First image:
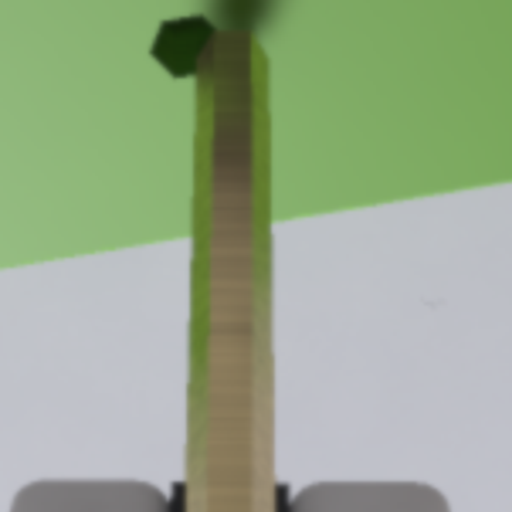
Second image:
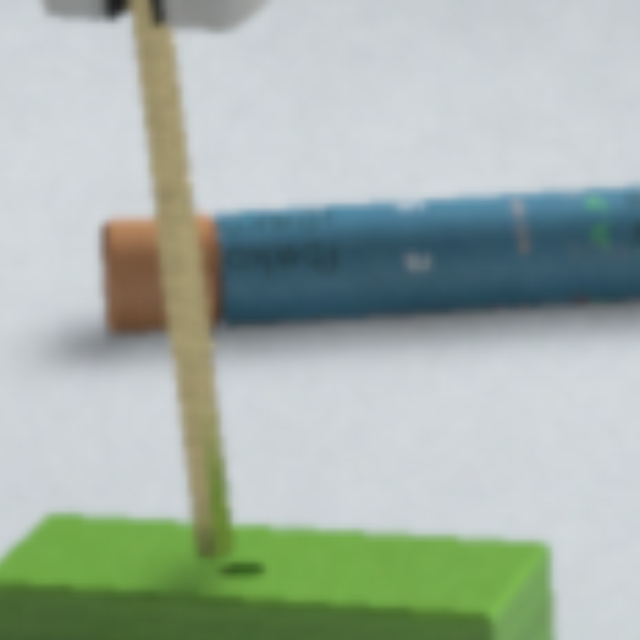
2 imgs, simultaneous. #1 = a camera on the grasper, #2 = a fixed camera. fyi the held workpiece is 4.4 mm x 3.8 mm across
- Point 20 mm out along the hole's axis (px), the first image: [193, 242]
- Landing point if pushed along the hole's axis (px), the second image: [216, 567]
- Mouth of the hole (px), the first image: [188, 46]
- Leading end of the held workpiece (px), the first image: [232, 57]
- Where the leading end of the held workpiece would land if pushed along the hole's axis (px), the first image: [232, 41]
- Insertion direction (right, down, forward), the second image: [0.07, 0.99, 0.12]
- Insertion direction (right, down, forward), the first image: [0.01, -0.65, 0.76]
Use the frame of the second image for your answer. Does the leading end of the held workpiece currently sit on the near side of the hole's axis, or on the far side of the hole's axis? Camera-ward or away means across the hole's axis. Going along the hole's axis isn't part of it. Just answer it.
Far side
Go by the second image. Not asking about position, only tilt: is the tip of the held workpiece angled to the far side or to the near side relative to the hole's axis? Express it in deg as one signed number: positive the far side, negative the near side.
8
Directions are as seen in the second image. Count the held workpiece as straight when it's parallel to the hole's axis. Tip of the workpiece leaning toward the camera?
No
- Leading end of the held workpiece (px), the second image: [215, 550]
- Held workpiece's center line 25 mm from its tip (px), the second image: [187, 310]
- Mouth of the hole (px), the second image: [242, 569]
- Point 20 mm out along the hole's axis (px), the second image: [230, 367]
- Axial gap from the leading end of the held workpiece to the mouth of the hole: 2 mm
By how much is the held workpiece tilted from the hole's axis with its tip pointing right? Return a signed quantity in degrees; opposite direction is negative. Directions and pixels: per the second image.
3
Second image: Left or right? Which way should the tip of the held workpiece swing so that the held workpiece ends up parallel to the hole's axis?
Left
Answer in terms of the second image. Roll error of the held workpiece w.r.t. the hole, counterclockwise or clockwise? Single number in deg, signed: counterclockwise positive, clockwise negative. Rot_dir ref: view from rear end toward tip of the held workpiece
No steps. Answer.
-11
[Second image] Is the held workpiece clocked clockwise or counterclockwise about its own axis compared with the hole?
Clockwise
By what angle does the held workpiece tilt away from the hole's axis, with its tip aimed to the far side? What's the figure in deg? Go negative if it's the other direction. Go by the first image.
9
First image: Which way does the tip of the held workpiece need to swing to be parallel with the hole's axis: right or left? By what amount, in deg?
1° left
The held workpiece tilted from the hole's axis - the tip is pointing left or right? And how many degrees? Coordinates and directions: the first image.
1° right
